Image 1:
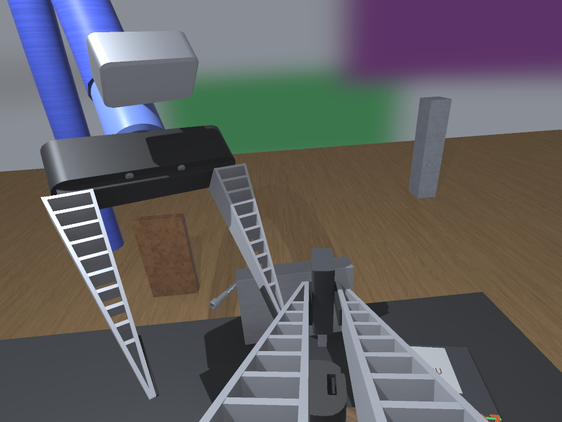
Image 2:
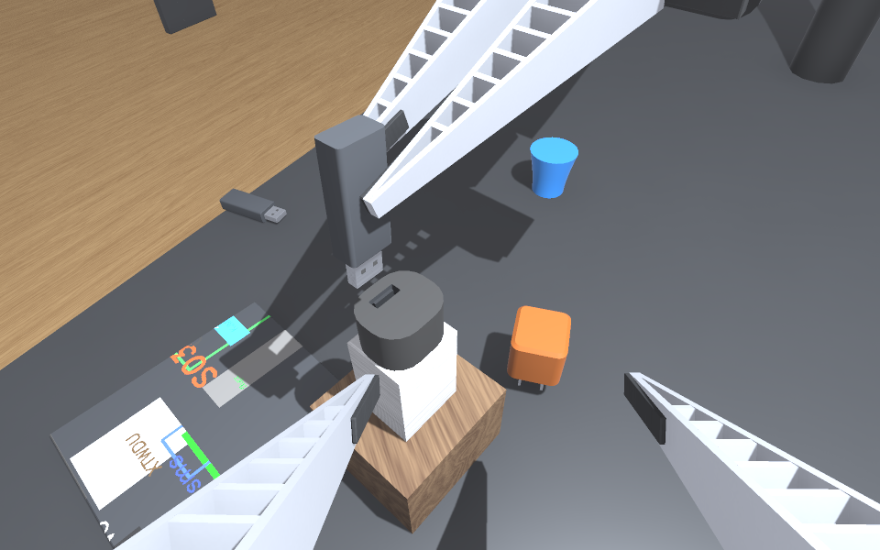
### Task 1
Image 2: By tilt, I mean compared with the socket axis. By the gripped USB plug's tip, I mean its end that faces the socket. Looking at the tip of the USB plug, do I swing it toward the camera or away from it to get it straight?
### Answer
Away

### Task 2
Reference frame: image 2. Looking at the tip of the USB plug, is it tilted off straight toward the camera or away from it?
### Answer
Toward

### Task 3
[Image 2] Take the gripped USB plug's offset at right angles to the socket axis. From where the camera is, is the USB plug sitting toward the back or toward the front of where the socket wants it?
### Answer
front

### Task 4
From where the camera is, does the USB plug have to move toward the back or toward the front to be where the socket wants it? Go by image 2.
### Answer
back

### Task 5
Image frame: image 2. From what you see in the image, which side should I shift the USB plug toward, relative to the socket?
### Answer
The right

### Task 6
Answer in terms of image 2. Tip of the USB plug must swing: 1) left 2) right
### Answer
2

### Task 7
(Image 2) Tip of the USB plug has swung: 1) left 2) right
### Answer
1
